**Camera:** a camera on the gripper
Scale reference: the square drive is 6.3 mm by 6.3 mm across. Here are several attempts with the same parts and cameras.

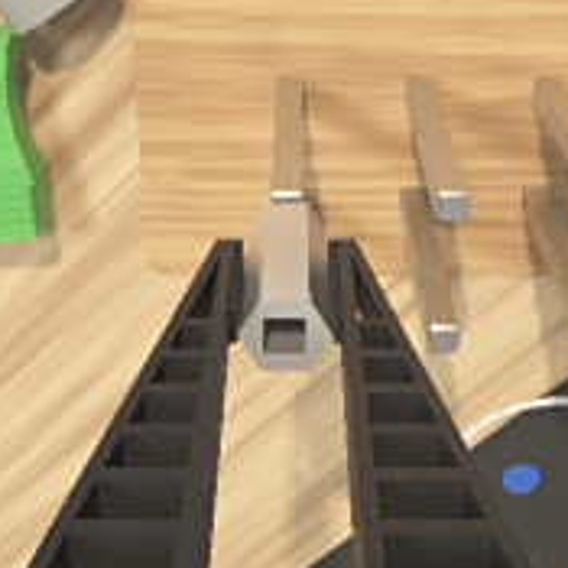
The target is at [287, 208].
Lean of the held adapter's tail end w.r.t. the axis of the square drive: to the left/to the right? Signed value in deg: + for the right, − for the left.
0
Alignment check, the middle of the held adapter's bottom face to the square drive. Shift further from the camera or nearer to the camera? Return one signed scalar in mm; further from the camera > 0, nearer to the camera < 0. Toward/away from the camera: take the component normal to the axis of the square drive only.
0.0
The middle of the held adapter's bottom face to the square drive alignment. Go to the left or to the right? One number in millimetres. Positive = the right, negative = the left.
0.0
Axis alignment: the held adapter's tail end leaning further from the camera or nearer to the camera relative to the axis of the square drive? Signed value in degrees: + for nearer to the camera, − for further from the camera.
0
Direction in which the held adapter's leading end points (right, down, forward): [0.00, -0.44, 0.90]

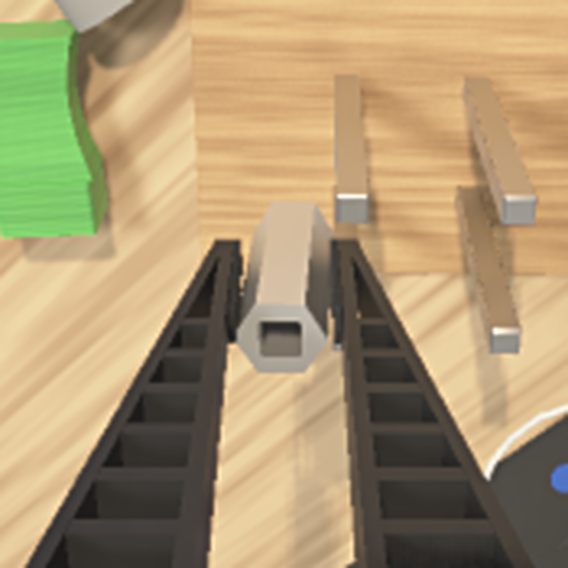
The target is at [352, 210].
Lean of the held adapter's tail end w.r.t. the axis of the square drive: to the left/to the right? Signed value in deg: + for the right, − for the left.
-2
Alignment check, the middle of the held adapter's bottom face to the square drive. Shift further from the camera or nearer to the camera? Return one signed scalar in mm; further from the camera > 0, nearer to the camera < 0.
1.0
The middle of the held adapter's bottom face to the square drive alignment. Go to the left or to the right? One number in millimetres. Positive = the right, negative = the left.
11.0
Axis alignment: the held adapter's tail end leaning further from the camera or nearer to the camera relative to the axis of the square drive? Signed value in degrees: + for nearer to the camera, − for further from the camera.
-1
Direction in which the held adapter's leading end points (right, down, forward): [0.06, -0.46, 0.88]

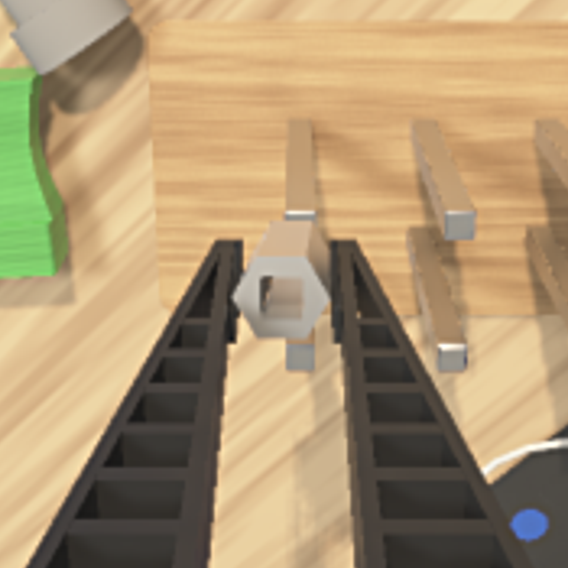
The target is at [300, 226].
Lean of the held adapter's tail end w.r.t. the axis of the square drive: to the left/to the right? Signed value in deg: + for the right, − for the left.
-2
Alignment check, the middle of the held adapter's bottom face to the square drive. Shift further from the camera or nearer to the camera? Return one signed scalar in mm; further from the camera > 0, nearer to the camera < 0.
1.7
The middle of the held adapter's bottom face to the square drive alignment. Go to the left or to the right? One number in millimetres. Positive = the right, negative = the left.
1.7
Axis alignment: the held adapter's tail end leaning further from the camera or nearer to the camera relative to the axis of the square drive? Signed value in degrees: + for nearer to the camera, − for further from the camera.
12
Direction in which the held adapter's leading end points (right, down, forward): [0.04, -0.15, 0.99]

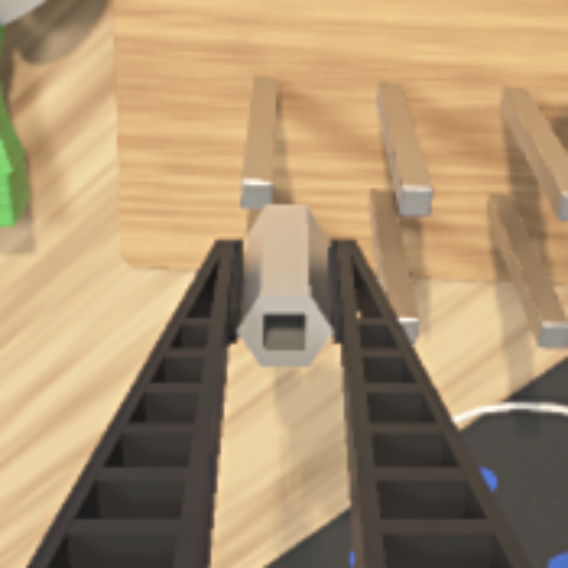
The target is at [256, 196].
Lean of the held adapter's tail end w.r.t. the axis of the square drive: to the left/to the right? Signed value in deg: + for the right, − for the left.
0
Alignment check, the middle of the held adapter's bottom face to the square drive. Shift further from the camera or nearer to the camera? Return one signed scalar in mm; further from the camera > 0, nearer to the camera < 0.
0.6
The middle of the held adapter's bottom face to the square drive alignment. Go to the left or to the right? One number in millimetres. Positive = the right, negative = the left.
-6.2
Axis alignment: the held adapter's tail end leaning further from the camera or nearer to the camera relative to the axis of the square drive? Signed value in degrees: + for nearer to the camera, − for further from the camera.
1
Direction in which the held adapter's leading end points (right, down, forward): [0.00, -0.40, 0.92]

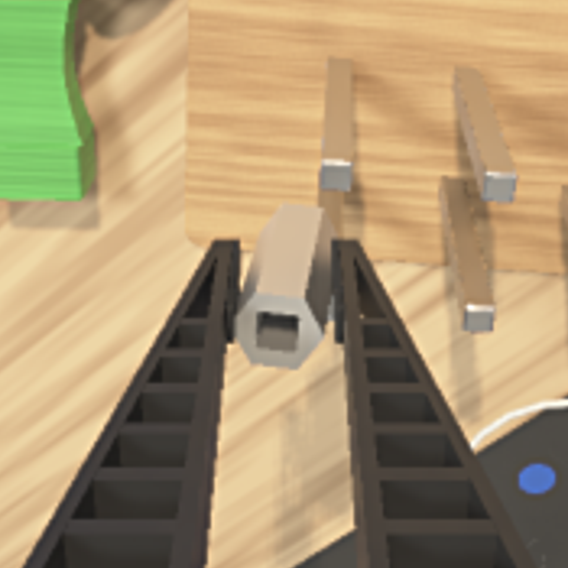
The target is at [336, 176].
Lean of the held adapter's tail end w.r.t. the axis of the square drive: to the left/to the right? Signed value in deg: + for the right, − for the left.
-4
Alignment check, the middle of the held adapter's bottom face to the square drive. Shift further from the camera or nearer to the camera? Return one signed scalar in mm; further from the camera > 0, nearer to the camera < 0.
-4.9
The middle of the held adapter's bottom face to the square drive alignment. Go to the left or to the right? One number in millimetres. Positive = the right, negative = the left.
6.1
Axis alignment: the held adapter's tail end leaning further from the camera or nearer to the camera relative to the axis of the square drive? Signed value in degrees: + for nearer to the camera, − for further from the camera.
1
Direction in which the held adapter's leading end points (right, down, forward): [0.11, -0.41, 0.91]

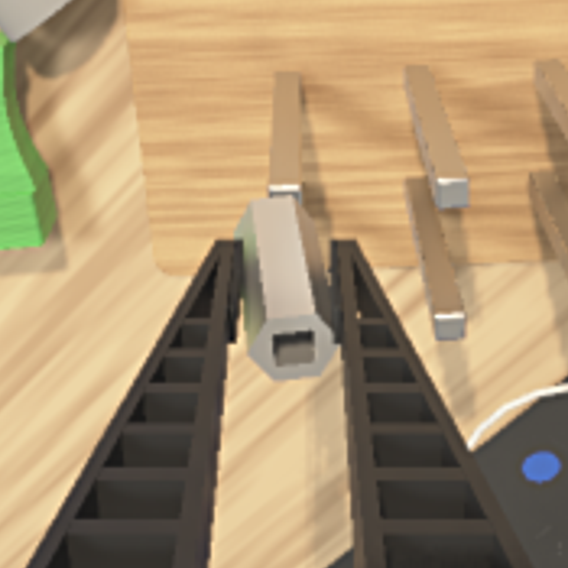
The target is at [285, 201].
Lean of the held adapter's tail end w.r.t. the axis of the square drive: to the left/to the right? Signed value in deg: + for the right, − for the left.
6
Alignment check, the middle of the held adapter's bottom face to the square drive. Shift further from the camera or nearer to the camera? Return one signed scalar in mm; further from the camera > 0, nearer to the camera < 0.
-0.2
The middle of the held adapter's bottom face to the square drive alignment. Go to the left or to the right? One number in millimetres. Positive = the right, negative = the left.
1.9
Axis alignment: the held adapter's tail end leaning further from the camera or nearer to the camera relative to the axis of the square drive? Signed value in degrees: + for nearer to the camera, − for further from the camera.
-7
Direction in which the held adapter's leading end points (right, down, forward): [-0.11, -0.54, 0.83]

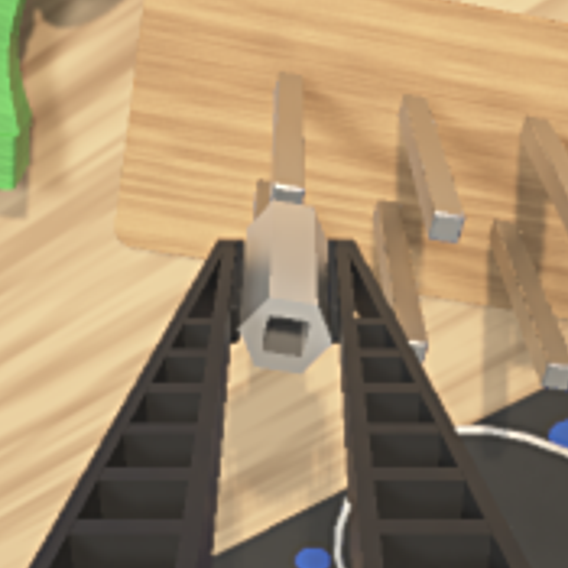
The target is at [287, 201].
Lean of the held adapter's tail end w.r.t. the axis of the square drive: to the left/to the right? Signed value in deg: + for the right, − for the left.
0
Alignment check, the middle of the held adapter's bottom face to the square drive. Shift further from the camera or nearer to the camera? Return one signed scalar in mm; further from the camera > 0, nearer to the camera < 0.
0.0
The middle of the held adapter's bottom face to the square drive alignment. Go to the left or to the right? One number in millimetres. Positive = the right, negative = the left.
-0.1
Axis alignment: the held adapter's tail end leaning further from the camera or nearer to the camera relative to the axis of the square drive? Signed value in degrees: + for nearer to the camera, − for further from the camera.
0
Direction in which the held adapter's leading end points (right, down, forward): [0.00, -0.44, 0.90]

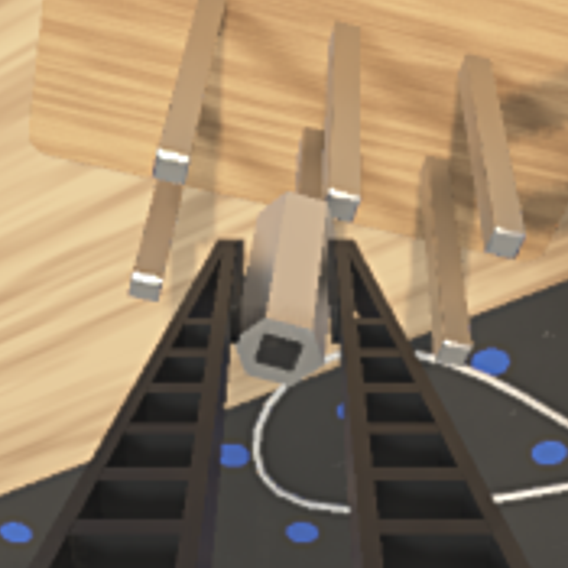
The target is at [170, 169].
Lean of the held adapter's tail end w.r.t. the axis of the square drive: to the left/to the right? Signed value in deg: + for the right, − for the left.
-3
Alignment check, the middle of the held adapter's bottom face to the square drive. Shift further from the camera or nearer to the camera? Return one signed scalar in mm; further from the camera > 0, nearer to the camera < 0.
-4.6
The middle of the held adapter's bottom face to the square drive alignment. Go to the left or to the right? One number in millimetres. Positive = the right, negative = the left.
-24.7
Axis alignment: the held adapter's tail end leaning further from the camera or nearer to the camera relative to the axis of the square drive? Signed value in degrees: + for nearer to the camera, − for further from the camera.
1
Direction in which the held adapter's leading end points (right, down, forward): [0.09, -0.58, 0.81]
